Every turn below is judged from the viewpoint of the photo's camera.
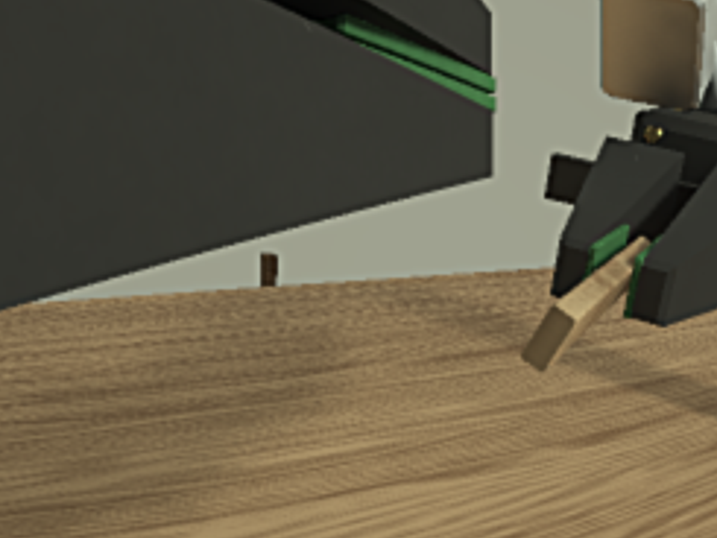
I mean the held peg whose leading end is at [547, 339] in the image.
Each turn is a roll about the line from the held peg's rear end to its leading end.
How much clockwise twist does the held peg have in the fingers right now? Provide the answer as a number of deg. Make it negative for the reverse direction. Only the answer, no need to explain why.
20
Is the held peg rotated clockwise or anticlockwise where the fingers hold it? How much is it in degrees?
20° clockwise
